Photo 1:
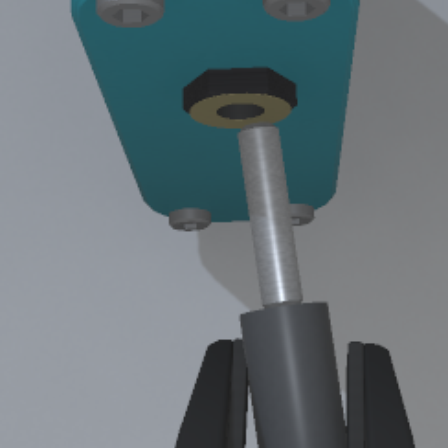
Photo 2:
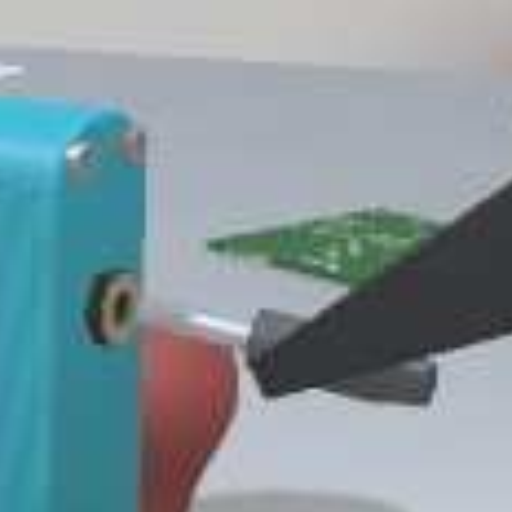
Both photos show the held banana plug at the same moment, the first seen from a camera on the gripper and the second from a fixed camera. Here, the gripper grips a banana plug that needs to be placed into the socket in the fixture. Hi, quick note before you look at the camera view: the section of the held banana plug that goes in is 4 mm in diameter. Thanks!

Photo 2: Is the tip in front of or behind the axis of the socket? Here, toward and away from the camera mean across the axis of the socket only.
Behind

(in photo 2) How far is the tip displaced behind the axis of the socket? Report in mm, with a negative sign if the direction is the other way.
1.5

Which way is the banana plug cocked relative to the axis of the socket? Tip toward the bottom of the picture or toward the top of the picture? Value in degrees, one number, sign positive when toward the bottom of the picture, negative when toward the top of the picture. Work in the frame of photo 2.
-5

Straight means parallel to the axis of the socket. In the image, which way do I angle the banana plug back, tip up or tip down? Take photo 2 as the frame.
Tip down

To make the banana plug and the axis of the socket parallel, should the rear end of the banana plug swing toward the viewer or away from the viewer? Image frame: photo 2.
Toward

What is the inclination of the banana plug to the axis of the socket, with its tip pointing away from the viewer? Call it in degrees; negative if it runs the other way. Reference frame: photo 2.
-7

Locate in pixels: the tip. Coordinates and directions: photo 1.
[257, 125]

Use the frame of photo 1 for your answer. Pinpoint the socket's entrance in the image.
[240, 111]

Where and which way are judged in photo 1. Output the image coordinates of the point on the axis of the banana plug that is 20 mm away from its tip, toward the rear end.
[286, 329]

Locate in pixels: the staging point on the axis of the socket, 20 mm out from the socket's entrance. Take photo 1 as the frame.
[249, 313]

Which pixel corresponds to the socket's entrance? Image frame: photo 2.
[121, 308]

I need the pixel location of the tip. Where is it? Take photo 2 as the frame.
[137, 307]

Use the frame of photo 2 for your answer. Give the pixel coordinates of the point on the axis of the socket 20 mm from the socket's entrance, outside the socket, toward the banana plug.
[251, 329]

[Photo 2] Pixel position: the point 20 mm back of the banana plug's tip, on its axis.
[272, 343]

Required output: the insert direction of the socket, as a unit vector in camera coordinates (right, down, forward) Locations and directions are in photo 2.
[-0.86, -0.07, 0.50]

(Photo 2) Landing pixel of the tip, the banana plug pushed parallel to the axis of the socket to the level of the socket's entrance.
[127, 306]

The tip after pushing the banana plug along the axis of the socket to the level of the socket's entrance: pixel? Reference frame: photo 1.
[256, 110]
